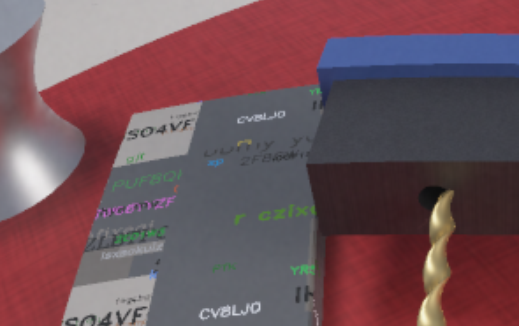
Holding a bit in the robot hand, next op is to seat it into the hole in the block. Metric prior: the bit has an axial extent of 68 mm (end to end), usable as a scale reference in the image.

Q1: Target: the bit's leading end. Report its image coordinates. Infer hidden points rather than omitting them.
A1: (445, 198)
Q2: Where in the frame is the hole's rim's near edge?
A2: (436, 185)
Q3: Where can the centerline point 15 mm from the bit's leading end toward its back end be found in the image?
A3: (438, 257)
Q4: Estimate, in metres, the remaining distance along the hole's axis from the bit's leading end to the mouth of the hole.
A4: 0.0010 m
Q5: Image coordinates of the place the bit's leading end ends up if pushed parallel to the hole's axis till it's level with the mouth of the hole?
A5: (445, 194)
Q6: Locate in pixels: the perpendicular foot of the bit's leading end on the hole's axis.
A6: (434, 202)
